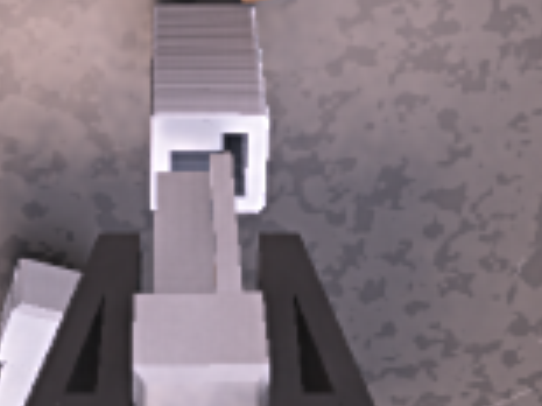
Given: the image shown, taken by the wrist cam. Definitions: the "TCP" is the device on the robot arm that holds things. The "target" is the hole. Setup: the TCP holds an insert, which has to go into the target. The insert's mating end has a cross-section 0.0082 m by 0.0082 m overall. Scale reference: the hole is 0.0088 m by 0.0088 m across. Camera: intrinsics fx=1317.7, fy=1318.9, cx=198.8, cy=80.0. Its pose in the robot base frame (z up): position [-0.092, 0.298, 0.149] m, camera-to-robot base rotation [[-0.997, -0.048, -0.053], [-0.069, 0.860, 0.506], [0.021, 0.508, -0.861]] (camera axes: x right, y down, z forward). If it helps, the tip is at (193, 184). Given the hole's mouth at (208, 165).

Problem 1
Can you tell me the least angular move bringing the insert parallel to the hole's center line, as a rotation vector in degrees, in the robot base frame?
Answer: [0, 0, 0]

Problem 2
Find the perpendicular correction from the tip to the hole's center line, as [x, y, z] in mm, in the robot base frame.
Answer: [-1.9, 1.6, 0.0]

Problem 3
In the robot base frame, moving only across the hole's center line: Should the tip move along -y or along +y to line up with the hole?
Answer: +y

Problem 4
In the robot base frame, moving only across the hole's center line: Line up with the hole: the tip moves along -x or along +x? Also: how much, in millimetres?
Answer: -x, 2 mm

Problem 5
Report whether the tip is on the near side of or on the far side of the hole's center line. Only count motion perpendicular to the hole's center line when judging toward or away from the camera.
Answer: near side

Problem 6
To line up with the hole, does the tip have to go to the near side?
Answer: no

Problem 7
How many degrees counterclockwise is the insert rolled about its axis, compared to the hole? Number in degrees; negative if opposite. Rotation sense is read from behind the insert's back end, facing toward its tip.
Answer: 1
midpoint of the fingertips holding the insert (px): (199, 259)
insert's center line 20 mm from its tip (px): (197, 307)
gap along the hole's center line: 6 mm
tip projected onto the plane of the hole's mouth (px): (192, 153)
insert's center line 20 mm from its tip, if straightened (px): (196, 306)
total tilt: 0°
